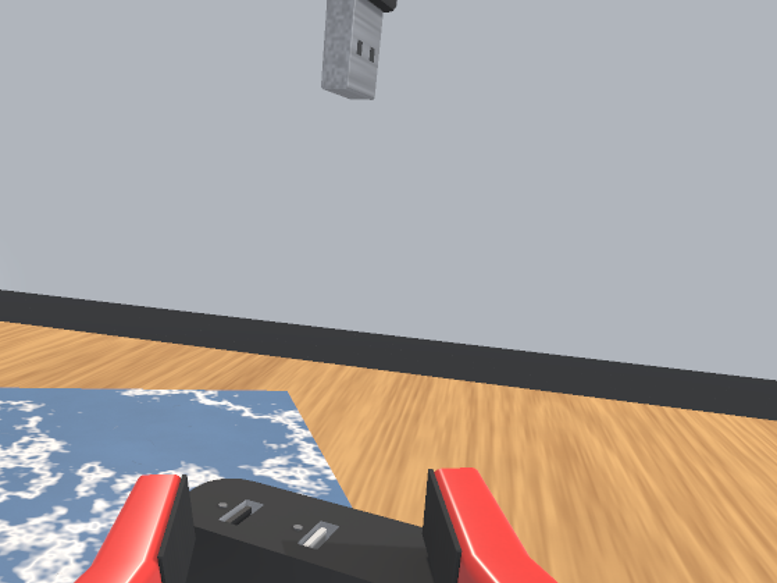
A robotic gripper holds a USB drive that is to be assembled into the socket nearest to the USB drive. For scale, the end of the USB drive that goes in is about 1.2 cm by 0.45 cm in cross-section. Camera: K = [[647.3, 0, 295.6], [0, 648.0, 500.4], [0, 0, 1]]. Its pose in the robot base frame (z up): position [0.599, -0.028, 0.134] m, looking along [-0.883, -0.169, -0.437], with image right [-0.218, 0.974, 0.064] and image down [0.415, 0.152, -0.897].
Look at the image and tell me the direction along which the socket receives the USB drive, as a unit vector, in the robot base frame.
[0.00, 0.00, -1.00]
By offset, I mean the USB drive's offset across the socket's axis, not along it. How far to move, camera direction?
3.3 mm away from the camera.
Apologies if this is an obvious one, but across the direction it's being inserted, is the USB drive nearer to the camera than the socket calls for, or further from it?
nearer
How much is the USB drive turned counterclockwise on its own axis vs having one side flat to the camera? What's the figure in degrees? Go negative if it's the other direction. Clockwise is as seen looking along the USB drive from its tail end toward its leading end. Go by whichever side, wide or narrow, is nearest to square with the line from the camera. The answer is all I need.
-23
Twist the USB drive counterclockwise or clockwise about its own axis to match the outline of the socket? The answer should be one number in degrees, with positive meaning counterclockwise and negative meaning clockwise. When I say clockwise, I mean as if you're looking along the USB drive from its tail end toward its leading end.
0
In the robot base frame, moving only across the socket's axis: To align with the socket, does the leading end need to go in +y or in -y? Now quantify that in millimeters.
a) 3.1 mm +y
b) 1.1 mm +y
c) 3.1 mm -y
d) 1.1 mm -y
b
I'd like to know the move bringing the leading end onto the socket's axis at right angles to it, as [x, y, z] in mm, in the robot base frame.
[-3.5, 1.1, 0.0]
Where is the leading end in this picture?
(348, 94)
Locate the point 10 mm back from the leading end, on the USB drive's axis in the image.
(355, 17)
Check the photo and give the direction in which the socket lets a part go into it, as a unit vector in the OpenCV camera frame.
[-0.06, 0.90, 0.44]
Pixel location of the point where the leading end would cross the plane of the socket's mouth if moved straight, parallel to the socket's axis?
(310, 541)
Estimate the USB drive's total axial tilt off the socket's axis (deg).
0 degrees
